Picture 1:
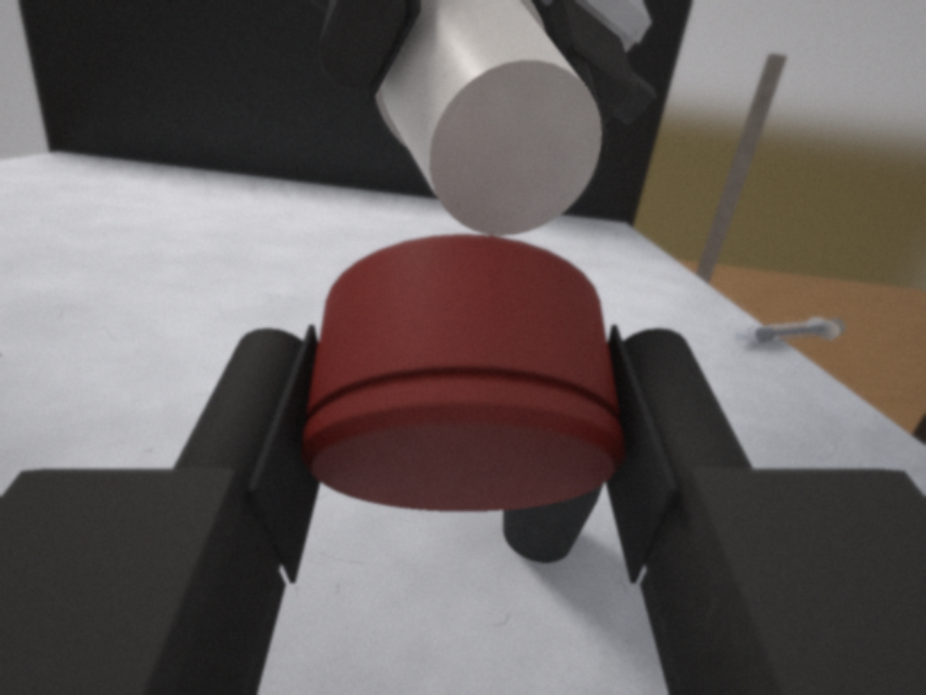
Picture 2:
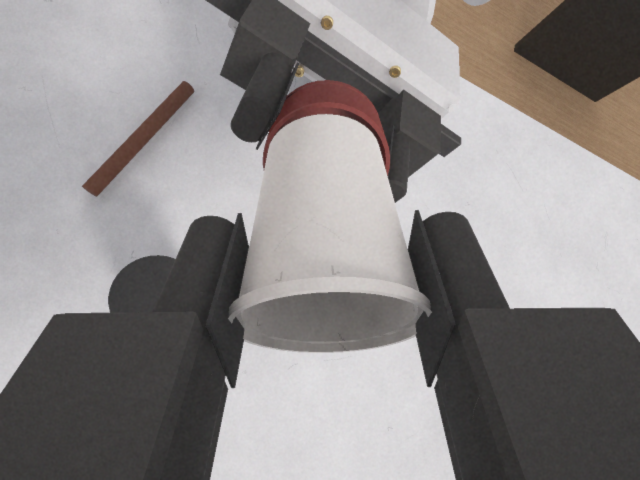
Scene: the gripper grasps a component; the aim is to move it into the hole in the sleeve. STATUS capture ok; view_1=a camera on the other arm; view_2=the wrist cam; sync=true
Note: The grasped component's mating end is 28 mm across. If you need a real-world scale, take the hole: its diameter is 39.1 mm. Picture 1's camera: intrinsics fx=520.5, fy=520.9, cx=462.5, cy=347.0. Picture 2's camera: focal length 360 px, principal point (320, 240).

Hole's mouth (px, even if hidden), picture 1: (463, 325)
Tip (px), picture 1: (516, 157)
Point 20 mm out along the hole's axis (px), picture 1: (463, 228)
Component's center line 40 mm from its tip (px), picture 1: (464, 79)
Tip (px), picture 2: (323, 159)
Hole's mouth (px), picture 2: (326, 167)
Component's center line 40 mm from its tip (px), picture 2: (329, 311)
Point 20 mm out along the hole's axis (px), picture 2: (326, 200)
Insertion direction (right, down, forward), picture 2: [0.01, -0.64, 0.77]
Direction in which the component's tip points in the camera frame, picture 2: [-0.02, -0.86, 0.51]
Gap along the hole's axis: 23.6 mm
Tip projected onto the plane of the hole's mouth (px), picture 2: (323, 123)
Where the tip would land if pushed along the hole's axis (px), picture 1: (525, 276)
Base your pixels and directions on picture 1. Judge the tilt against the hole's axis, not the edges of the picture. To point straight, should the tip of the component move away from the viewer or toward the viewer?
away
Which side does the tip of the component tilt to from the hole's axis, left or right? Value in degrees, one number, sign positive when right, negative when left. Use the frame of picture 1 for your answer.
13
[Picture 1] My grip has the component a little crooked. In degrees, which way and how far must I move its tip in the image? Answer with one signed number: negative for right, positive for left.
13°
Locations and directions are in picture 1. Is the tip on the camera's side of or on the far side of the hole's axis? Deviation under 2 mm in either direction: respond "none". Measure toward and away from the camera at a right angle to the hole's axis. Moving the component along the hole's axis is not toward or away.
Camera's side
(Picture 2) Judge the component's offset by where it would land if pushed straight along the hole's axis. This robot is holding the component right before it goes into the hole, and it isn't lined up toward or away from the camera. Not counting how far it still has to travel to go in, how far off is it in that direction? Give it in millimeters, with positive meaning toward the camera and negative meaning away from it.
+14.7 mm
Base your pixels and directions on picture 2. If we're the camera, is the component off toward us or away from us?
toward us
